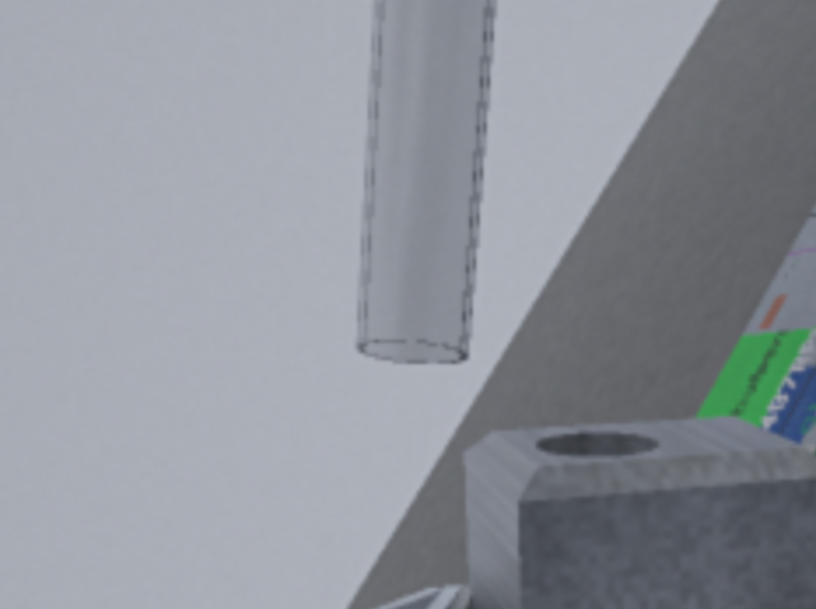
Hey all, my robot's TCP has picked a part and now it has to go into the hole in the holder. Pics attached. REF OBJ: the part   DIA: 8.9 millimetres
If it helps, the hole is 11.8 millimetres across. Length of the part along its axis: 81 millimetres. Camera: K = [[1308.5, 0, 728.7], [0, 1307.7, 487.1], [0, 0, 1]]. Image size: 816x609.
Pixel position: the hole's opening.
[597, 444]

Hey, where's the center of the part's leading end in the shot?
[412, 351]

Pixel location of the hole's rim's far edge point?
[593, 432]

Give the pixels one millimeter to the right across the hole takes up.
10.5

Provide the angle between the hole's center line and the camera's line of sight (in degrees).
79

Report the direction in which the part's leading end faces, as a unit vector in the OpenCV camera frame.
[-0.13, 0.95, 0.28]

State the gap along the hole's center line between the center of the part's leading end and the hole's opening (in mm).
10.9

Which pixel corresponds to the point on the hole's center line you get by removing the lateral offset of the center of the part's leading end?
[596, 329]

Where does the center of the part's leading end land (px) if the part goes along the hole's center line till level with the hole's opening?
[418, 483]

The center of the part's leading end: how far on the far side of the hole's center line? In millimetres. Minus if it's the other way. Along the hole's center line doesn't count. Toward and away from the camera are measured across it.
-14.8

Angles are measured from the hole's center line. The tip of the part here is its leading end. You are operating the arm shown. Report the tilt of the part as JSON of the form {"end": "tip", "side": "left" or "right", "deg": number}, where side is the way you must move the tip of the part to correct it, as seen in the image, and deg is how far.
{"end": "tip", "side": "right", "deg": 6}

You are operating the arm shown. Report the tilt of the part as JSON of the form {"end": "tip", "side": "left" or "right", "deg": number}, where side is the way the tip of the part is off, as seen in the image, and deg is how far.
{"end": "tip", "side": "left", "deg": 6}

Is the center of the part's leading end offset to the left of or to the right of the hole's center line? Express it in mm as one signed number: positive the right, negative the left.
-15.7

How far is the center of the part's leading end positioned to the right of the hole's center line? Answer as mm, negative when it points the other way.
-15.7

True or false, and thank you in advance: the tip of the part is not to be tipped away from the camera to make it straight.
True

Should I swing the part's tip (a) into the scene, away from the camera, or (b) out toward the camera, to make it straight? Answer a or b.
b

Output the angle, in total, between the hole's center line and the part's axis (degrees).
8

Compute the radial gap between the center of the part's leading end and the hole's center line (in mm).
21.6
